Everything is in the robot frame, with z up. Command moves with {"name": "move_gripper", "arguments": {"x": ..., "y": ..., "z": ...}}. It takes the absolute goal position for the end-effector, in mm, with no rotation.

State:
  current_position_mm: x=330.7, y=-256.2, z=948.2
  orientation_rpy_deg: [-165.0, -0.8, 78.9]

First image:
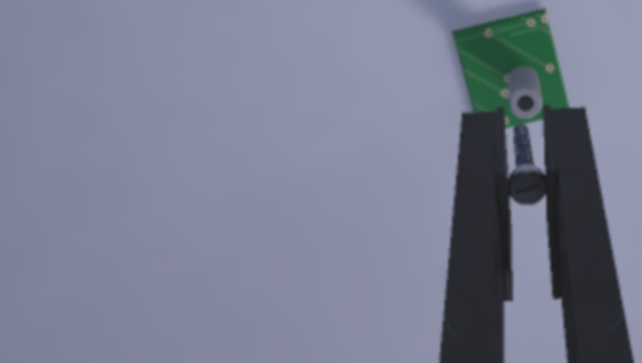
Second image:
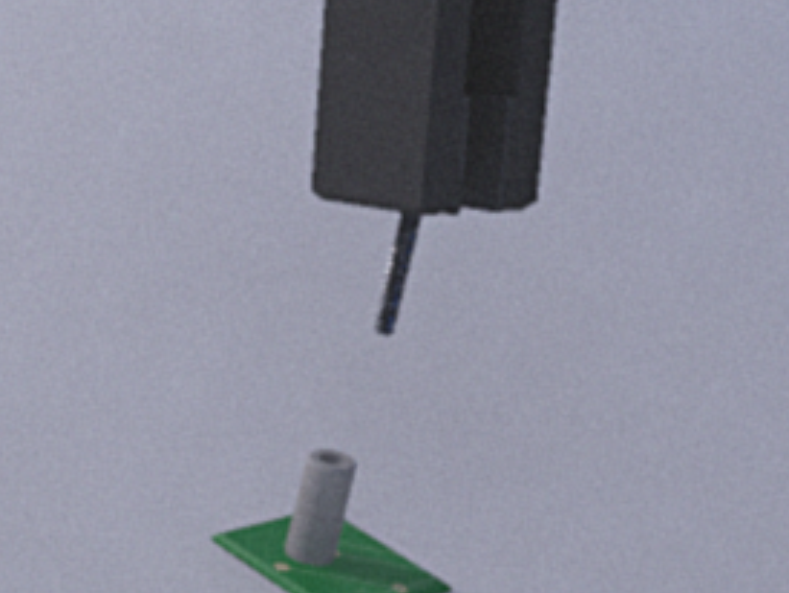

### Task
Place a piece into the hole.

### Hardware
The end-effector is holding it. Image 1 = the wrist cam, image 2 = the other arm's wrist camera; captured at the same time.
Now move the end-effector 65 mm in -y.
{"name": "move_gripper", "arguments": {"x": 330.7, "y": -321.2, "z": 948.2}}
